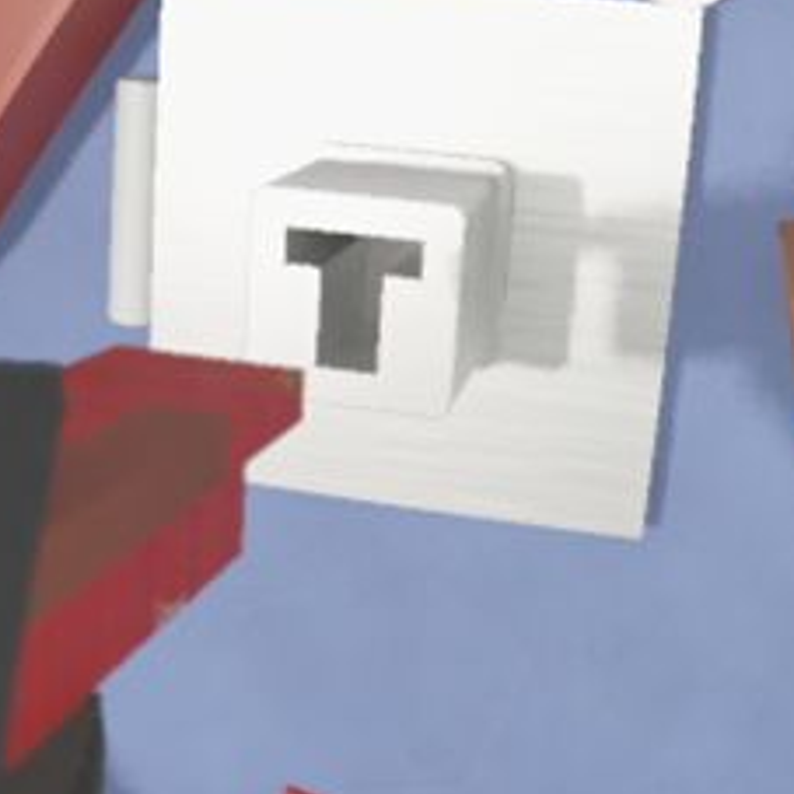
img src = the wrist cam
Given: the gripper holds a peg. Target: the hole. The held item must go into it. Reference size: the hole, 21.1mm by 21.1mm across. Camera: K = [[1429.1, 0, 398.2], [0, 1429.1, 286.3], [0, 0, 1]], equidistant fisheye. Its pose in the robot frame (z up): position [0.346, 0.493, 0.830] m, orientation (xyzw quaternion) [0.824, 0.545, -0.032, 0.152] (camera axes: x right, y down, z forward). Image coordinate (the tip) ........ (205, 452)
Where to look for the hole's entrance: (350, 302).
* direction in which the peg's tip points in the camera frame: [0.21, -0.12, 0.97]
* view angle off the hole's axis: 20°
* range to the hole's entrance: 20.8 cm
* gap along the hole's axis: 64.5 mm
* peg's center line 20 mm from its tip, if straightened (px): (130, 522)
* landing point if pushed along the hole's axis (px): (358, 309)
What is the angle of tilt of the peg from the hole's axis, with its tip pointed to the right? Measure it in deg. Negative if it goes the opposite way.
0
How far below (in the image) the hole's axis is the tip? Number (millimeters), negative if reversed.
0.9
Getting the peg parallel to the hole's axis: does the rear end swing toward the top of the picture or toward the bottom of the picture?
down
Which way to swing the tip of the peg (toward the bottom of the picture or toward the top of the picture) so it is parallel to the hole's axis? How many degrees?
5° up
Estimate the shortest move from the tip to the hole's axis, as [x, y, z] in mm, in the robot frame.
[-1.3, -0.7, 0.0]
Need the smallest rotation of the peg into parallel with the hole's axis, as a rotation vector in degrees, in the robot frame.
[2, 5, 0]
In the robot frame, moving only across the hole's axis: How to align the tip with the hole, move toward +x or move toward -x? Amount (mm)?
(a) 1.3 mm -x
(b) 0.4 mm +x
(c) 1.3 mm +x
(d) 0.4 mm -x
a
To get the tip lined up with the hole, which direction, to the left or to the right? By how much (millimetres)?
1.2 mm left
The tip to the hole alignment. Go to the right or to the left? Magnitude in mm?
1.2 mm left
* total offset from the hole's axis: 1.5 mm
